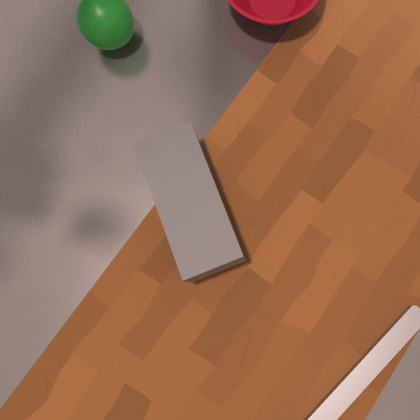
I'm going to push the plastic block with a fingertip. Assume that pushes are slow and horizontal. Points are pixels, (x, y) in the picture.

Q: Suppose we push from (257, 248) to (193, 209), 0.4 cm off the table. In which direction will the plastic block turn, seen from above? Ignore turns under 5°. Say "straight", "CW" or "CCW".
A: CW
